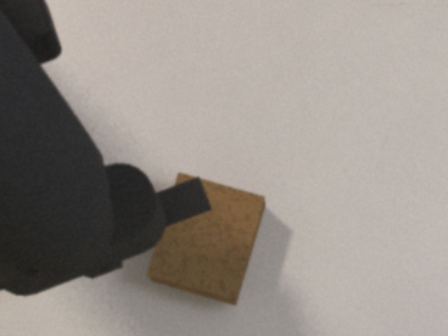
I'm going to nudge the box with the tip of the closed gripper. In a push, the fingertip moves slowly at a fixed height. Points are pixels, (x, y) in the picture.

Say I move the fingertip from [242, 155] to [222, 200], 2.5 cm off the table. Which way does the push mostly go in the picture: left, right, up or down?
down

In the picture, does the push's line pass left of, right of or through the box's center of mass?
Through it

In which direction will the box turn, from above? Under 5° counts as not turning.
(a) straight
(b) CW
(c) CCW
a
